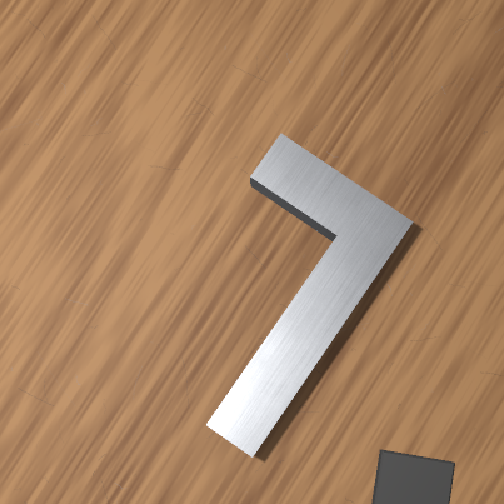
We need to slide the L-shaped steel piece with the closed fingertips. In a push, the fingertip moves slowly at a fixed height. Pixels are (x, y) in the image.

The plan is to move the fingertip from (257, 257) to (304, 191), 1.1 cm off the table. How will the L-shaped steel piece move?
It slides, and turns clockwise by about 10° (seen from above).
